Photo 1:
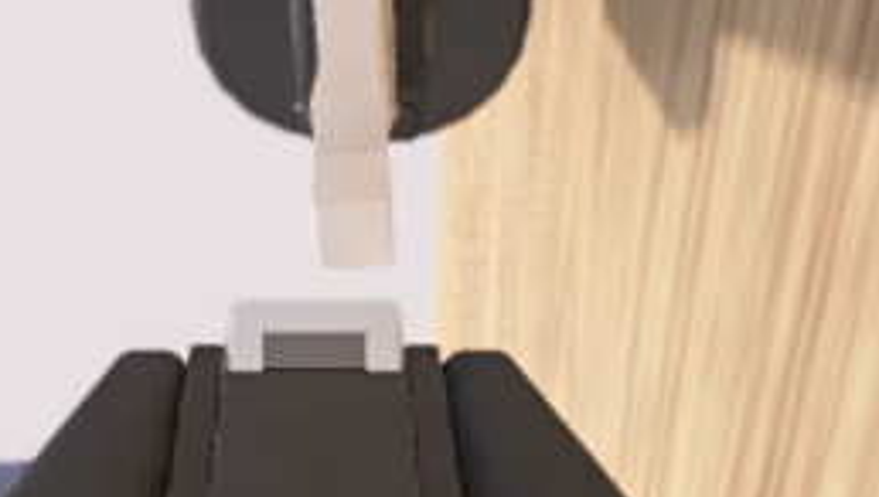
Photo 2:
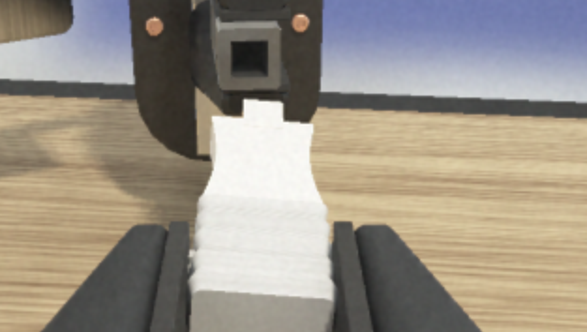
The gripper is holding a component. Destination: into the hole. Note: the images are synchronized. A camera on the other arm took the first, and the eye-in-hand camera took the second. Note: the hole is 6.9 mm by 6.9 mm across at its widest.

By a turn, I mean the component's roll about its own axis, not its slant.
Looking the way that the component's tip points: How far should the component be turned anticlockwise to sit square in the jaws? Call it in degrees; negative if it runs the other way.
5
